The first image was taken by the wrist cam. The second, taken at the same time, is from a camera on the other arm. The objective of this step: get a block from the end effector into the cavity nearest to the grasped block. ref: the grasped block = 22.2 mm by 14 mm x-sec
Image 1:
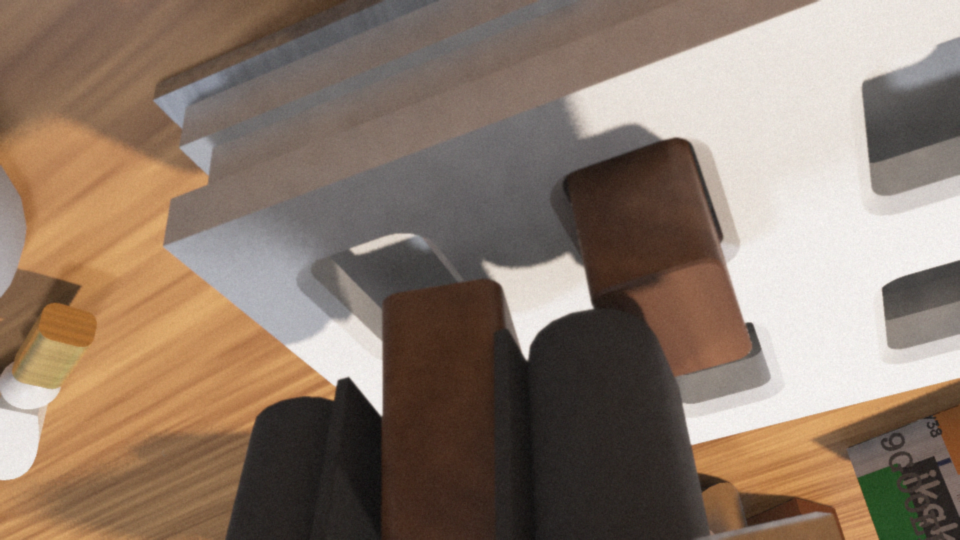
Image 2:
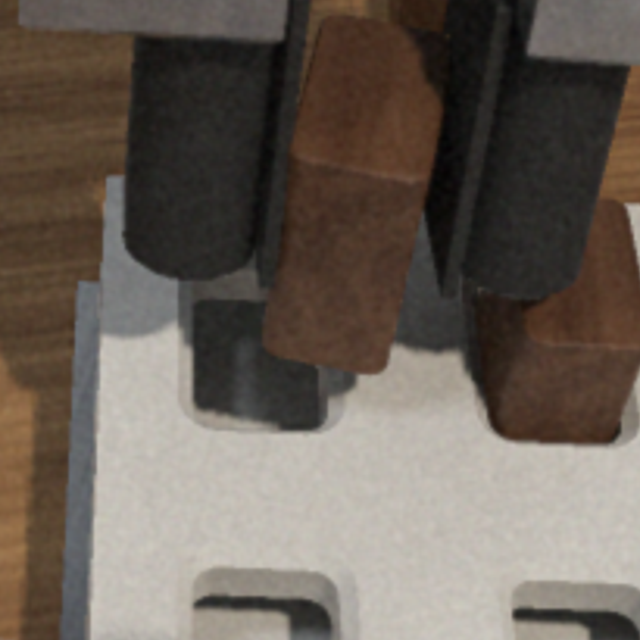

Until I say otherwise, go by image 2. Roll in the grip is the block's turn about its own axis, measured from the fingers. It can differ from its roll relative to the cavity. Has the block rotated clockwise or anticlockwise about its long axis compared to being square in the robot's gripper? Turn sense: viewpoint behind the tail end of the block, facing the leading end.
Clockwise
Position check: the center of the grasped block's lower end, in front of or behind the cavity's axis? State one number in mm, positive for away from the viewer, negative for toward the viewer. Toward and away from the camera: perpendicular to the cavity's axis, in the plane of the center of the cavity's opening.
2.2
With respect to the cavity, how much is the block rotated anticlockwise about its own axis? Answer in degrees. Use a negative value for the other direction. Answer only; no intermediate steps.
-12.5
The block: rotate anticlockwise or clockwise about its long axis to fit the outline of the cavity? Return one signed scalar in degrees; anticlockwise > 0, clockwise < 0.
12.5
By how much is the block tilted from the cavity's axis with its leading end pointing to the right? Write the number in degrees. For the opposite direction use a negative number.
1.2
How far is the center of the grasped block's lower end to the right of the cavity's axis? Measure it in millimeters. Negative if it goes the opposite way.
7.7
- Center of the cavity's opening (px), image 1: (401, 304)
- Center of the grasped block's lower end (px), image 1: (458, 334)
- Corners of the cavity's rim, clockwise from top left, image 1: (300, 275), (413, 237), (490, 330), (391, 360)
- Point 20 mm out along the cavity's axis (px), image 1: (406, 445)
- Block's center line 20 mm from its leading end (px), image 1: (467, 490)
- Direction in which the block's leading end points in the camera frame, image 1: [-0.07, -0.81, 0.59]
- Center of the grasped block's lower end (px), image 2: (337, 292)
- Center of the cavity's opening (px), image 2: (259, 337)
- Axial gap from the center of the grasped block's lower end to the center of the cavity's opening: 7.6 mm
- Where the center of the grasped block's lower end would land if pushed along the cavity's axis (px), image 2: (328, 336)
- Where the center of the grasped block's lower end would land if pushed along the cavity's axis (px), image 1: (454, 283)
